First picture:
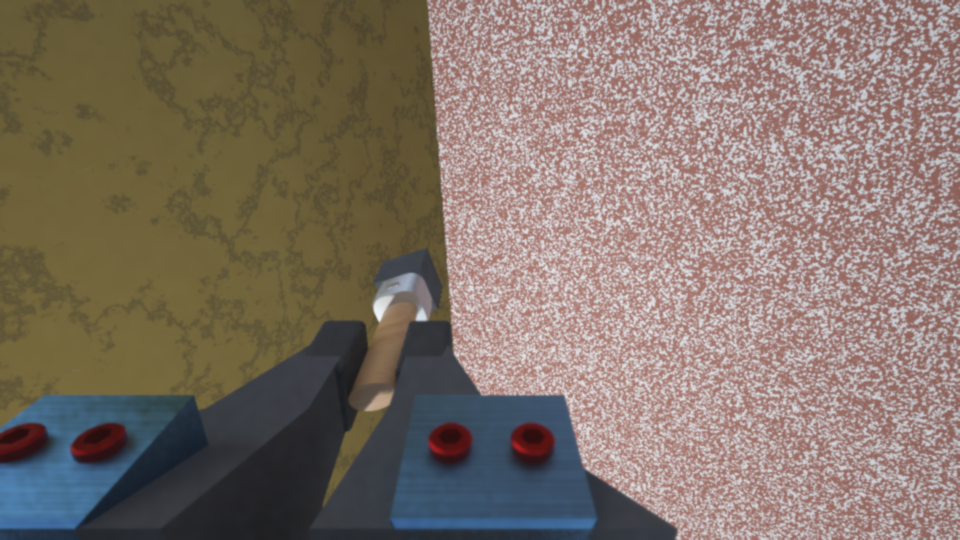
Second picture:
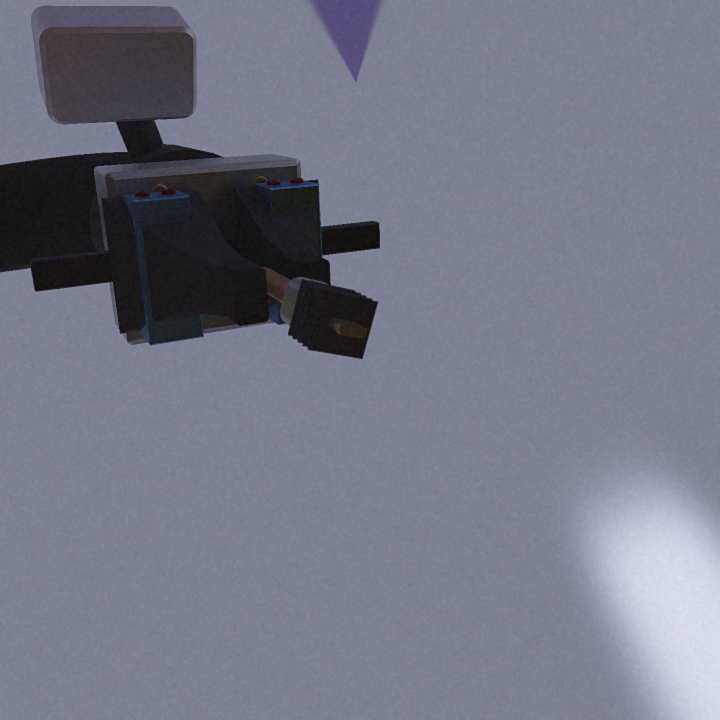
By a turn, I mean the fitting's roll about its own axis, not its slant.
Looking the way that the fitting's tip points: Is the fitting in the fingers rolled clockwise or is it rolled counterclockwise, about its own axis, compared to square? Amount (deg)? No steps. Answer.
19 deg counterclockwise

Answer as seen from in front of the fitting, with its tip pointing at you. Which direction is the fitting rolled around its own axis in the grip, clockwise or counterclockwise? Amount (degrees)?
19 deg clockwise

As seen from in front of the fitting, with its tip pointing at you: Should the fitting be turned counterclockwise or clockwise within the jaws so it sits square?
counterclockwise

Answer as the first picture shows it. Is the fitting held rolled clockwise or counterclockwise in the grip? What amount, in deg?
19 deg counterclockwise
